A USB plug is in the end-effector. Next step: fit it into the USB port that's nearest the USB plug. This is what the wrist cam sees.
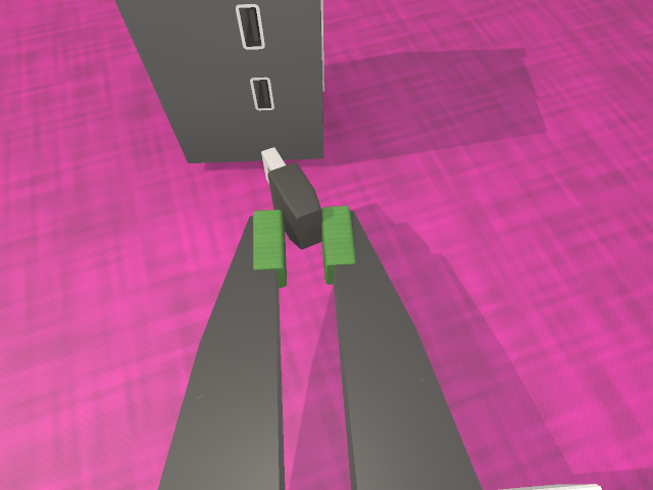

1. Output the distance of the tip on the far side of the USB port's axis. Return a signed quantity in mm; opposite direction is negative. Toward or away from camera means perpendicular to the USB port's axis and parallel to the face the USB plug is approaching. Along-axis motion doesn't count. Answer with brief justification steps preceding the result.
Tip at (270, 163), USB port at (262, 94)
Gap along the axis ≈ 24.5 mm
Pushed straight in, it lands at (271, 106)
Its miss has a component of 11.6 px away from the camera
Scale that way ≈ 2.25 px/mm
Offset = 11.6 / 2.25 = 5.2 mm
Final answer: 5.2

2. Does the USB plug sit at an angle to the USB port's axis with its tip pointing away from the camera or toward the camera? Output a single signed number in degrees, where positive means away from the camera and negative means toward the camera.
13

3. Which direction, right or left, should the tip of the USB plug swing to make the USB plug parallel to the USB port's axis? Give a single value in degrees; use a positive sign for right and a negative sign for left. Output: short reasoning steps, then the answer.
Tip at (270, 163)
30 mm back along its center line: (309, 228)
If it were straight, that would be at (267, 246)
The difference has a component of 40.4 px right
At about 3.55 px/mm, that's 40.4 / 3.55 = 11.4 mm
Its back end leans asin(11.4 / 30) = 22° that way, so its tip points left
Final answer: 22

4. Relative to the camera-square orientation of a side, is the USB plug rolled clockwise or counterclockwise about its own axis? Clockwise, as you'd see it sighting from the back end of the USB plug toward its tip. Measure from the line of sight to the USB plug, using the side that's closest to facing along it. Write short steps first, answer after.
Across its tip, its midline runs from (263, 165) to (276, 161)
Square to the camera, that would run from (264, 167) to (276, 159)
So it's rolled about 16° clockwise
Final answer: clockwise

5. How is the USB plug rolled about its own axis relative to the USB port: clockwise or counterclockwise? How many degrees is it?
clockwise, 1 deg
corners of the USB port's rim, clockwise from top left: (252, 80), (267, 79), (271, 108), (258, 108)
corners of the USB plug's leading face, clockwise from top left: (260, 151), (274, 146), (278, 175), (266, 179)
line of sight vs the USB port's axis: 43 deg
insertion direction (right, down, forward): [-0.04, -0.88, 0.47]
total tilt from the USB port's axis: 25 deg
